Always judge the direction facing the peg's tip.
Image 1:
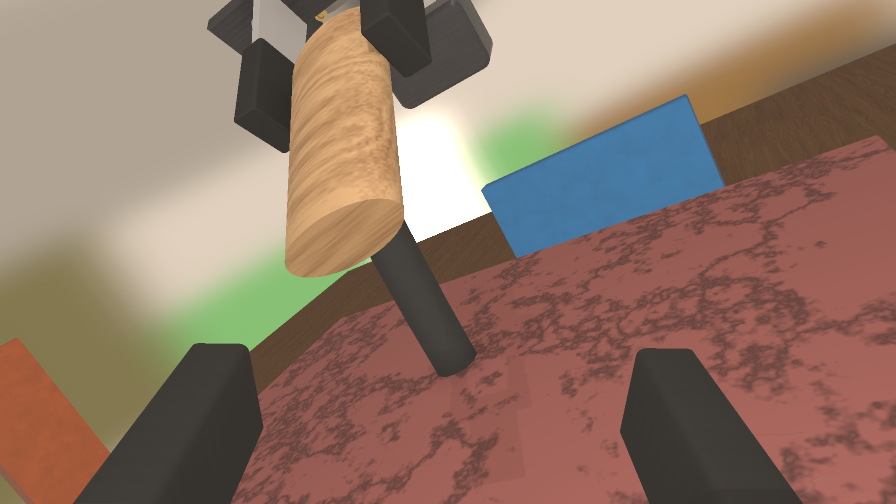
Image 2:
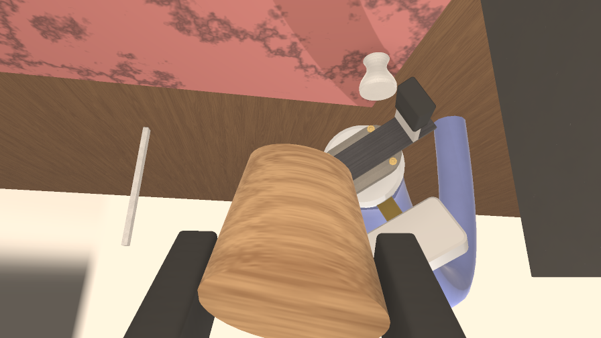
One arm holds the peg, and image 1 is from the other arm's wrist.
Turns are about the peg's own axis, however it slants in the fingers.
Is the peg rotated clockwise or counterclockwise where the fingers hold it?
counterclockwise
